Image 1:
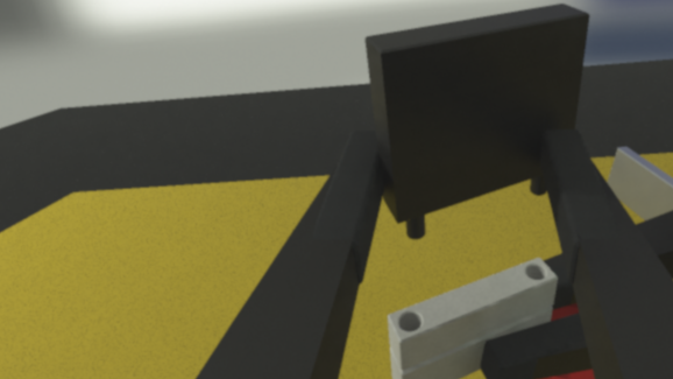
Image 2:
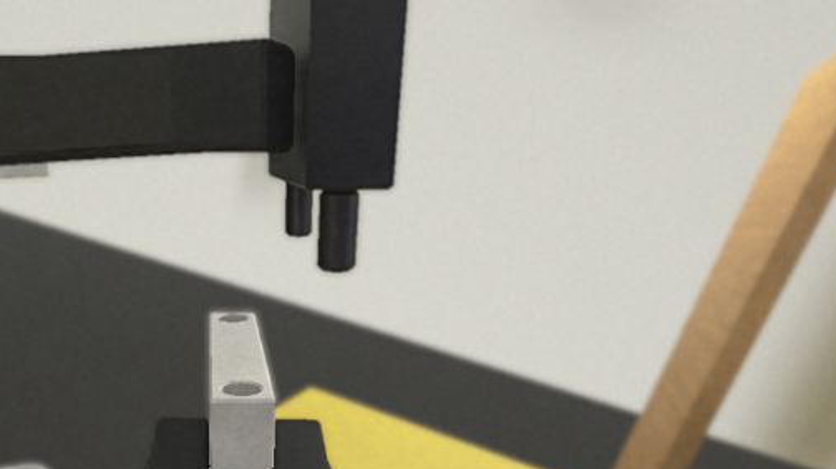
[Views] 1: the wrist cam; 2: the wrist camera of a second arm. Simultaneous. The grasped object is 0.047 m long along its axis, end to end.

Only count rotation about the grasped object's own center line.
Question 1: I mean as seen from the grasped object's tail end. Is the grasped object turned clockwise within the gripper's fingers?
no
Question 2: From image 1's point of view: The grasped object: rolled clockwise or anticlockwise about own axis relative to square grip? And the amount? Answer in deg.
27.6 degrees anticlockwise
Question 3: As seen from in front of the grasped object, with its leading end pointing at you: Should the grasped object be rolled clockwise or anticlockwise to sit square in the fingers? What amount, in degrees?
27.6 degrees anticlockwise
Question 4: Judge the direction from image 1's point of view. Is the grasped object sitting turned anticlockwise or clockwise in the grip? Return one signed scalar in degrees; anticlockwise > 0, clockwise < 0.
27.6
